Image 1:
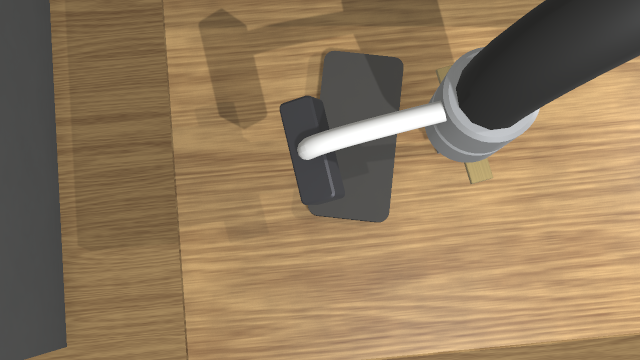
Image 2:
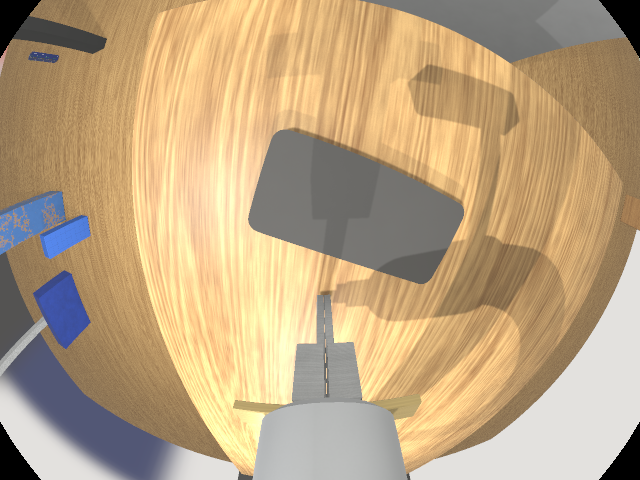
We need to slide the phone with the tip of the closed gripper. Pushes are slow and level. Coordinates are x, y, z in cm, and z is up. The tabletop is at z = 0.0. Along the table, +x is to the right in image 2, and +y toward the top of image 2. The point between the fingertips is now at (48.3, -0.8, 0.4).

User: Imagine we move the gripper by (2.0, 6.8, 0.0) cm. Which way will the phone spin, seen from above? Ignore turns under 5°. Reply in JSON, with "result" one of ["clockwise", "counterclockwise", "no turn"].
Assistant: {"result": "clockwise"}
